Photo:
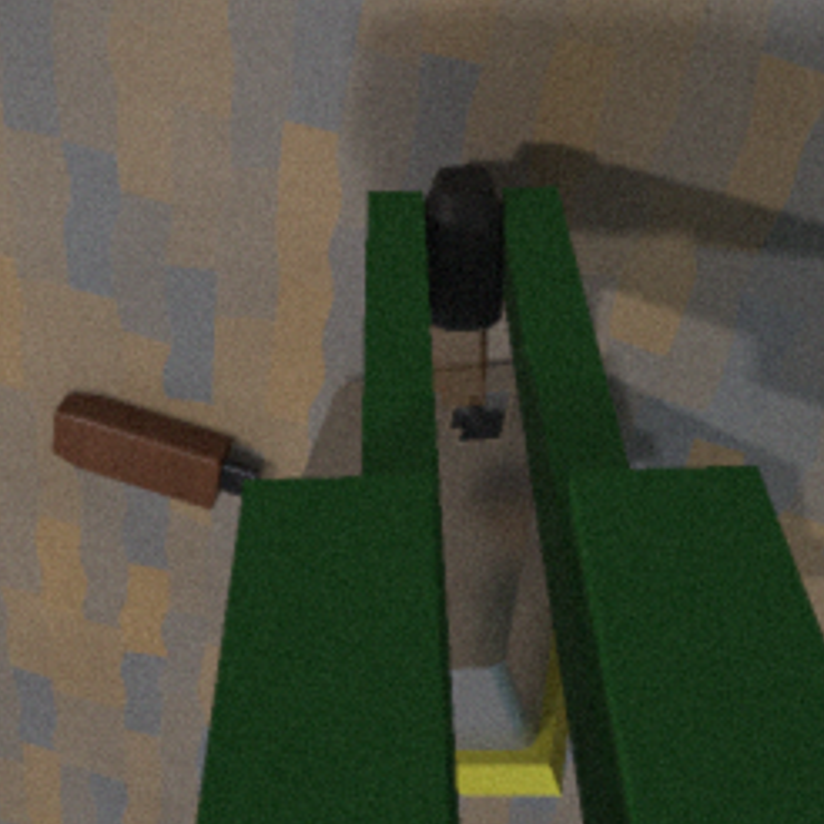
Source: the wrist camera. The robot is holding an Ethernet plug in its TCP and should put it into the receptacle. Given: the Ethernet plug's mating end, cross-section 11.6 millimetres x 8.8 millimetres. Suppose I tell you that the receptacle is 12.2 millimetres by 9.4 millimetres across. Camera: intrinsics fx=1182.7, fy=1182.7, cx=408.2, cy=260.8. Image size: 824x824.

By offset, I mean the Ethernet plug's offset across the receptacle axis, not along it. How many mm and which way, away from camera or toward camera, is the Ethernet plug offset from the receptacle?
4 mm toward the camera.
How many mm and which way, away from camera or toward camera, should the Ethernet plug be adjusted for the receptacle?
4 mm away from the camera.
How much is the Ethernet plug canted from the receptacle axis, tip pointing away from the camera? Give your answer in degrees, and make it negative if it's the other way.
5
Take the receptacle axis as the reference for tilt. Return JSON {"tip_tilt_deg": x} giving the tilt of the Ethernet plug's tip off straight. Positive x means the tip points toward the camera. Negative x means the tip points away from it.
{"tip_tilt_deg": -5}
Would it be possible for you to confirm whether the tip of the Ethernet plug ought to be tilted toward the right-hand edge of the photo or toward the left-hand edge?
It ought to be tilted toward the right-hand edge.
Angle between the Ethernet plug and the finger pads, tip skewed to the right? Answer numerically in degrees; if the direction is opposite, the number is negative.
0
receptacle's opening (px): (485, 415)
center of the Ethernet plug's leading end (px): (462, 383)
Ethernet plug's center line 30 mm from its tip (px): (463, 221)
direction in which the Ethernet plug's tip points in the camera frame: [0.02, 0.84, 0.54]
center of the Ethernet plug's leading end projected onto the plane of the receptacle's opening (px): (479, 434)
